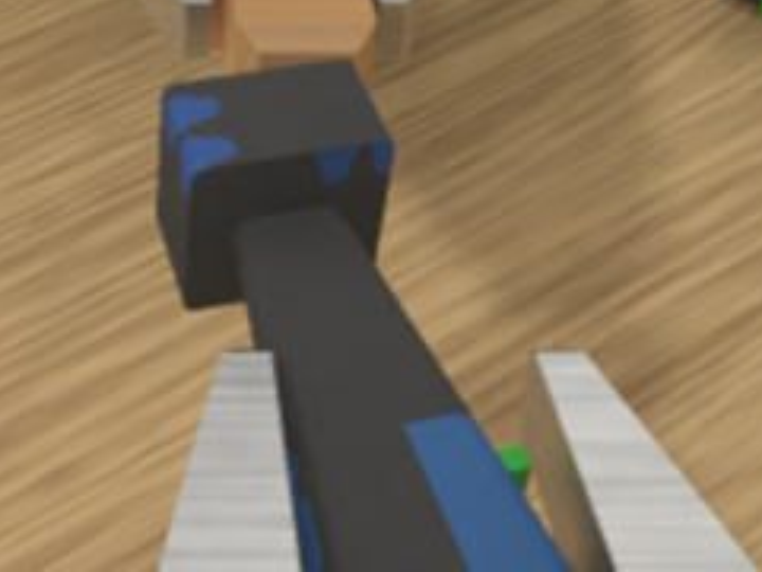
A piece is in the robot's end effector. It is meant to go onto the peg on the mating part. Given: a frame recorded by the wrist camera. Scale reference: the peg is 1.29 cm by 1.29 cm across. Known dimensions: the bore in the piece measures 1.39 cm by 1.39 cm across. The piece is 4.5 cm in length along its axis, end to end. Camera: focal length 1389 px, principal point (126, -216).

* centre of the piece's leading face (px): (251, 140)
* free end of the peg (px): (305, 93)
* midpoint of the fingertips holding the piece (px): (395, 381)
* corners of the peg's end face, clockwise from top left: (259, 52), (357, 52), (350, 132), (254, 132)
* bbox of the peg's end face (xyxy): [254, 52, 357, 132]
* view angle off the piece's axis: 49 degrees
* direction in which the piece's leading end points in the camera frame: [-0.22, -0.52, 0.83]
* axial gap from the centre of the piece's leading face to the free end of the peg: 6.9 mm
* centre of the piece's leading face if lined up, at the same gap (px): (314, 140)
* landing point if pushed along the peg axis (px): (245, 92)
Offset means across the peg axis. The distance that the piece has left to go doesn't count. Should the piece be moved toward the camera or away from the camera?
away from the camera
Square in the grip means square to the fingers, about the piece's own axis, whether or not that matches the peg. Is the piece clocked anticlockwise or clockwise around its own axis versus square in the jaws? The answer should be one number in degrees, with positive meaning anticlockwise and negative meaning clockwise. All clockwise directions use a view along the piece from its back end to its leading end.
-1
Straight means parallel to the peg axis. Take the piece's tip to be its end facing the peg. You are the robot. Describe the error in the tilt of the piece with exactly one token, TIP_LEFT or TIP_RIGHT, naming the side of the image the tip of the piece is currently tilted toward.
TIP_LEFT
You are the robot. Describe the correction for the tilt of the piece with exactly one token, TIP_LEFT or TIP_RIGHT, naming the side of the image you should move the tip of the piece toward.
TIP_RIGHT
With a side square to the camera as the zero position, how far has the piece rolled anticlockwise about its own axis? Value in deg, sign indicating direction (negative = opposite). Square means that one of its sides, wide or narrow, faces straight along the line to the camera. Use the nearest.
-19
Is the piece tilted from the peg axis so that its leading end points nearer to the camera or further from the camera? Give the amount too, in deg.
10 degrees nearer
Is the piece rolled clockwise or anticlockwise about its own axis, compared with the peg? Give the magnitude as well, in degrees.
0 degrees
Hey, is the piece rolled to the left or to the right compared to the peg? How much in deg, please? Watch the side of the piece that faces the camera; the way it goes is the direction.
0 degrees
